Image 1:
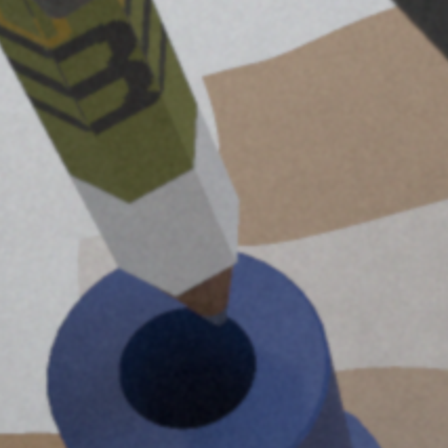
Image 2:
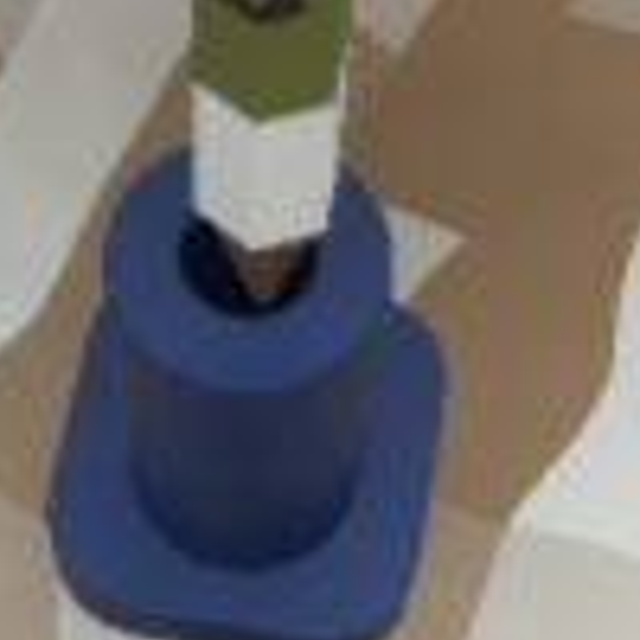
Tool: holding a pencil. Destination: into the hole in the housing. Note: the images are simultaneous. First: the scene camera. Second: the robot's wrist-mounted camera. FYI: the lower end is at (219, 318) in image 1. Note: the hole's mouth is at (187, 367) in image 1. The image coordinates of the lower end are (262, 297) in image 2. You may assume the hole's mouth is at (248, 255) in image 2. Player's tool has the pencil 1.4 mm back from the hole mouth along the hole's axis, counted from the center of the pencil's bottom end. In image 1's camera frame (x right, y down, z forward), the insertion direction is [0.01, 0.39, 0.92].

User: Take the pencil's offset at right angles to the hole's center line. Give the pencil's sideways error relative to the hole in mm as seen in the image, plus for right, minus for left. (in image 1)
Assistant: +4 mm
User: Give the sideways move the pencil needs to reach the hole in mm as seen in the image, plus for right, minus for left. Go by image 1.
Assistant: -4 mm
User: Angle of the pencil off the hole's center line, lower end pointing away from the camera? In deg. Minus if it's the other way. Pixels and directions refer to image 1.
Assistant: 2
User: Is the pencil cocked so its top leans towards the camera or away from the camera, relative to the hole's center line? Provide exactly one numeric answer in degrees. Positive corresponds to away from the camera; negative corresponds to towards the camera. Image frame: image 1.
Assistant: -2
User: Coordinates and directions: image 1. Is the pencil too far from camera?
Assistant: Yes
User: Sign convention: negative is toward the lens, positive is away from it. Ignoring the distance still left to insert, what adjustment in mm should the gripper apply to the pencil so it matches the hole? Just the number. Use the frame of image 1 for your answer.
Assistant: -3
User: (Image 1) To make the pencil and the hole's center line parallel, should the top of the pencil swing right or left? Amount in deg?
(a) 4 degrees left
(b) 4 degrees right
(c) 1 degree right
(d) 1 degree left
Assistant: b
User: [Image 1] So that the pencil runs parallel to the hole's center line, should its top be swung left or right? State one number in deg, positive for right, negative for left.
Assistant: 4
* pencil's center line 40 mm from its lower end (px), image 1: (100, 71)
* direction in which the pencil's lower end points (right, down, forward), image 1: [0.07, 0.35, 0.93]
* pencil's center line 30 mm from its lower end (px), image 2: (271, 64)
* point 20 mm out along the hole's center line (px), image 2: (251, 126)
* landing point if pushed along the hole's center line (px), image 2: (262, 305)
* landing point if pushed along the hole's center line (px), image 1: (222, 327)
